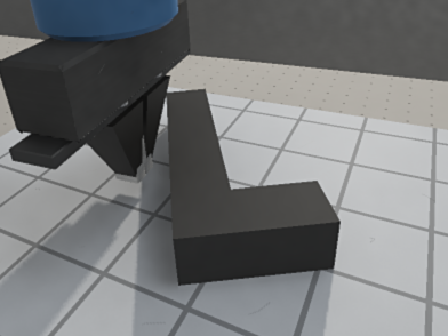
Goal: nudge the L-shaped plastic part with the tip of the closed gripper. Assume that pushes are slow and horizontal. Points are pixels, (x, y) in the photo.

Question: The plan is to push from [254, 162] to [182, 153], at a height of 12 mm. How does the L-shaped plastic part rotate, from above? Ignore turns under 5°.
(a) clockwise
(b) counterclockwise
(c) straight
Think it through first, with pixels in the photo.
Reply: In the photo, it goes mostly left.
The center of mass is at [210, 175].
The push's line passes above the center of mass.
Pushing left, above the center of mass, turns it counterclockwise.
Answer: b
